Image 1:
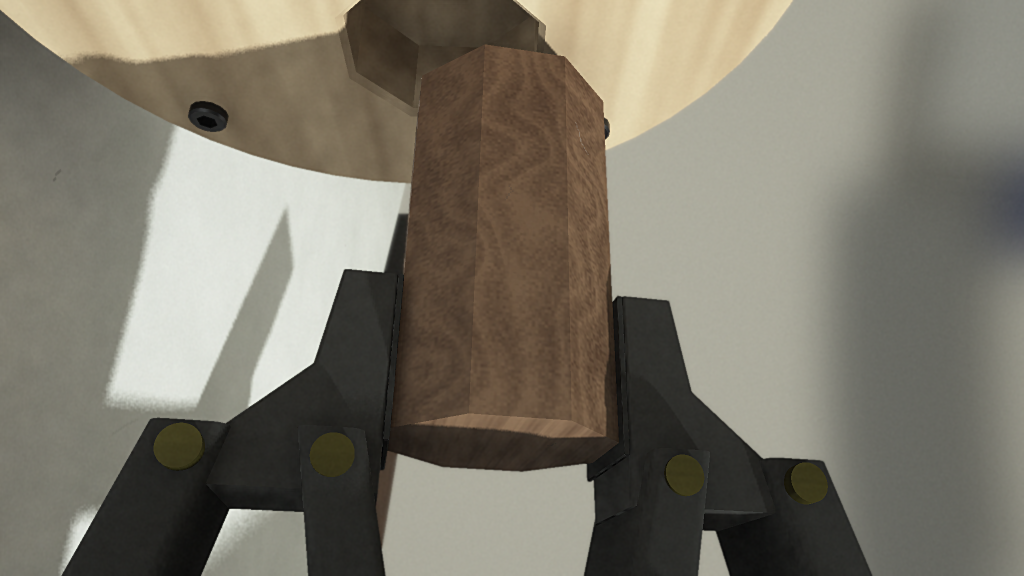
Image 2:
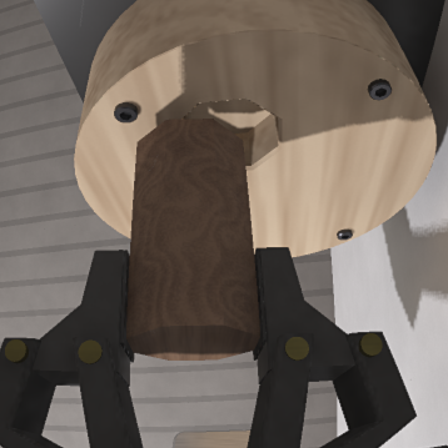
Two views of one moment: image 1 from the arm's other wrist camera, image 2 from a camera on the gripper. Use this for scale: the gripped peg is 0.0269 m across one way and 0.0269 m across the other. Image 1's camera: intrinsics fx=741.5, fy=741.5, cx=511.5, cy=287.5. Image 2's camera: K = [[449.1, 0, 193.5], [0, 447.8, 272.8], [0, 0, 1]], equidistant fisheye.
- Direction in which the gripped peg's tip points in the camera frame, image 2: [-0.02, -0.91, 0.42]
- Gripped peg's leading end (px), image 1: (507, 112)
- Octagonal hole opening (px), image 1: (443, 53)
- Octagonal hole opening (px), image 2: (228, 139)
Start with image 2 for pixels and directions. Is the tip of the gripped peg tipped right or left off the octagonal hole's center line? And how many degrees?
0.0°
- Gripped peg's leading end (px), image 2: (190, 154)
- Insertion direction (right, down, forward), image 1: [0.02, -0.90, 0.44]
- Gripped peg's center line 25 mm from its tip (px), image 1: (503, 257)
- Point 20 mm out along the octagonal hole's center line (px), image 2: (232, 198)
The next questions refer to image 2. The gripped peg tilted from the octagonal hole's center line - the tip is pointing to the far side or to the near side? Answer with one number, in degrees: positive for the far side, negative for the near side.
0.0
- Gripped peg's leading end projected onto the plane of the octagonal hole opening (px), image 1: (508, 74)
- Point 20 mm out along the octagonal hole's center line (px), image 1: (434, 162)
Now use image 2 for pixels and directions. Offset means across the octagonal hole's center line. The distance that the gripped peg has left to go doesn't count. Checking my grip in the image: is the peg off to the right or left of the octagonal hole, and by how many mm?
Left, 10.4 mm
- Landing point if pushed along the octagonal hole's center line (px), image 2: (189, 133)
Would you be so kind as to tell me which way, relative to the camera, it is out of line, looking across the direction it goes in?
Toward the camera
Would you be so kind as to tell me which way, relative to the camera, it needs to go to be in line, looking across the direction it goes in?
Away from the camera
